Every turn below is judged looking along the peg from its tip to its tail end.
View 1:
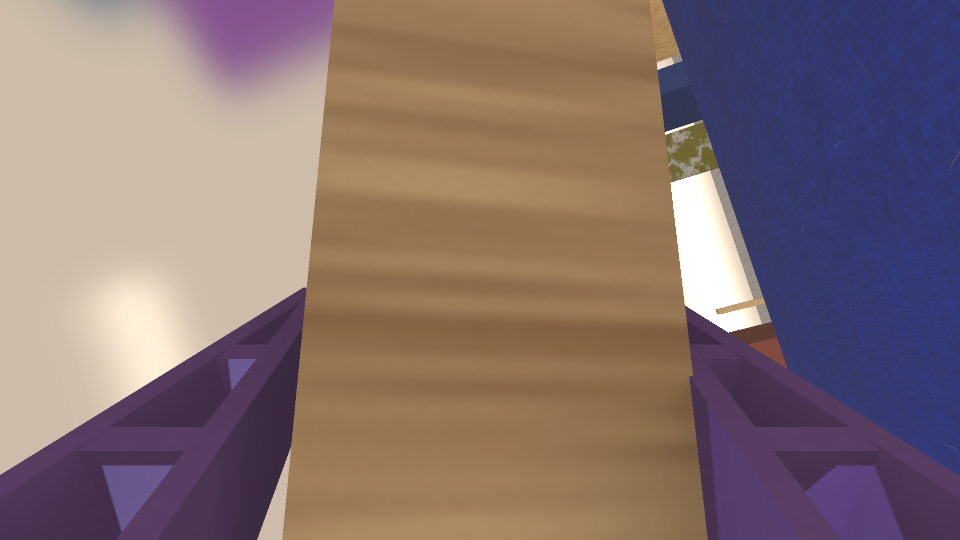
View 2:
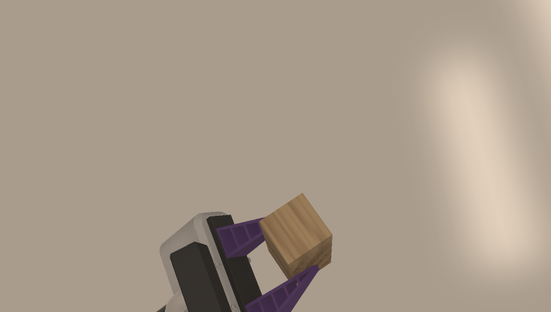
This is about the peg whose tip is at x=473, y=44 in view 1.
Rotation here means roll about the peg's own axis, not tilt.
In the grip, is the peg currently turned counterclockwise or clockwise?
counterclockwise

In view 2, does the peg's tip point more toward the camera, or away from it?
toward
